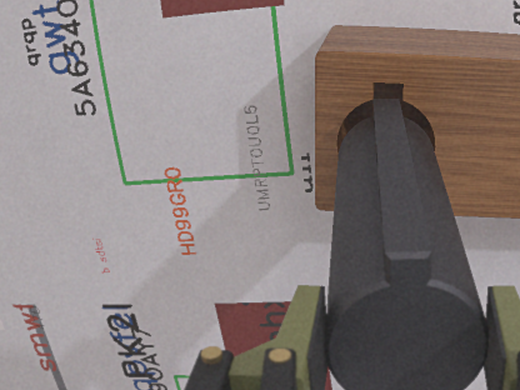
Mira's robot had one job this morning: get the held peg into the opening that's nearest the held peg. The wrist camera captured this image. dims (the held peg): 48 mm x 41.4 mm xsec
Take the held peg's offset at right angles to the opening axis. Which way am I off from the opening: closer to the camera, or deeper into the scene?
Deeper into the scene.
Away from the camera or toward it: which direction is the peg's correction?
Toward the camera.
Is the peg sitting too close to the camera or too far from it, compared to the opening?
Too far
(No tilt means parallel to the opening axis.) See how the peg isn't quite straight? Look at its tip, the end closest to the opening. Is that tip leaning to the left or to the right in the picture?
Left
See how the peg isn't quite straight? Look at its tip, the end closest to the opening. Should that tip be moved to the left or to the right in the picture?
Right
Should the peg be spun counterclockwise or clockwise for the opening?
Clockwise
